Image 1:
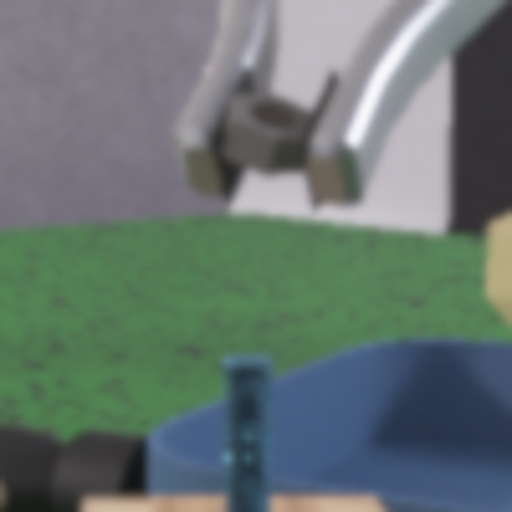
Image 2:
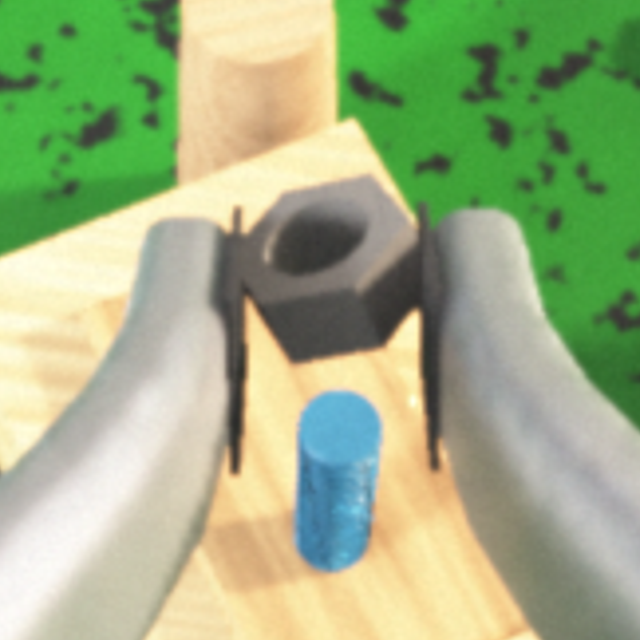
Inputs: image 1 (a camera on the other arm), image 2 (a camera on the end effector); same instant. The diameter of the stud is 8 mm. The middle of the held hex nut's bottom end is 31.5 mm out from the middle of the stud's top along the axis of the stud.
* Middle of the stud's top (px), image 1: (248, 359)
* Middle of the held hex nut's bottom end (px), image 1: (263, 153)
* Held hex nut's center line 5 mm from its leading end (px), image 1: (271, 125)
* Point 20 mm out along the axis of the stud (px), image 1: (248, 230)
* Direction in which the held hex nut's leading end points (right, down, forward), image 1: [-0.21, 0.80, 0.56]
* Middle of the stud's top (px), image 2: (340, 425)
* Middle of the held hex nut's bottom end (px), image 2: (347, 300)
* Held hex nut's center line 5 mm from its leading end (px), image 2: (325, 254)
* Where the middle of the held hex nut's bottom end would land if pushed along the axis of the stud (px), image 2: (334, 470)
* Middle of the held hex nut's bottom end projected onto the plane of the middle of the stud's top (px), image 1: (262, 354)

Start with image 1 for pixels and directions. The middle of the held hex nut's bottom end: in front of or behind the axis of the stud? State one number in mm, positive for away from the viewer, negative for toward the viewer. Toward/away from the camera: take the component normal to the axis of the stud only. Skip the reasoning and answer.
+4

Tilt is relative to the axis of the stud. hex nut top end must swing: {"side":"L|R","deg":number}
{"side":"L","deg":13}

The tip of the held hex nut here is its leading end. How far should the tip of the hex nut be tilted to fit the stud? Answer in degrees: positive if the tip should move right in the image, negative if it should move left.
+13°

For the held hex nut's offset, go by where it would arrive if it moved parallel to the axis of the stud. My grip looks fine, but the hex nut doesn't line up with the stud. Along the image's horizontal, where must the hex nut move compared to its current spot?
To the left of it.

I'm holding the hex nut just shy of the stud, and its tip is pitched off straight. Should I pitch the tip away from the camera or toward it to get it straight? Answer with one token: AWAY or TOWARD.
TOWARD

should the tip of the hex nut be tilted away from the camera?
no

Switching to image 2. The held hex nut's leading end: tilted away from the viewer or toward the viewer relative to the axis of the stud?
Toward

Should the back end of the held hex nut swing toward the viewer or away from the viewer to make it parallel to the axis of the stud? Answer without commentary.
Toward
